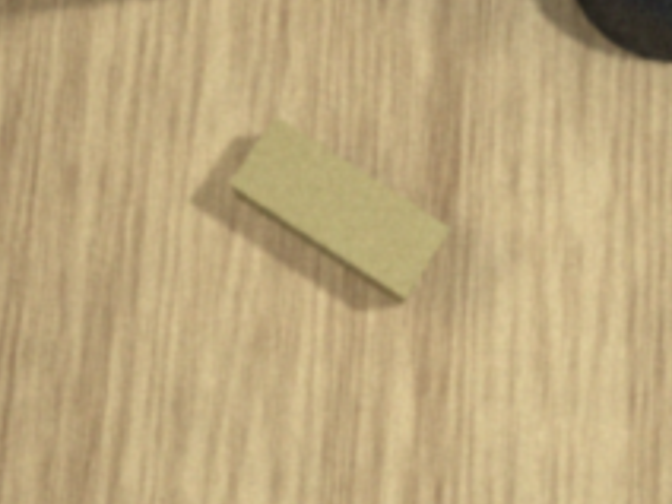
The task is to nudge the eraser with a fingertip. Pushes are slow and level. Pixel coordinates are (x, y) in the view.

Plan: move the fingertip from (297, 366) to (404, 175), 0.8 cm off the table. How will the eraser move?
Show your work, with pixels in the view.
In the view, it goes mostly up.
The center of mass is at (339, 212).
The push's line passes right of the center of mass.
Pushing up, right of the center of mass, turns it counterclockwise.
Answer: It slides, and turns counterclockwise by about 60° (seen from above).
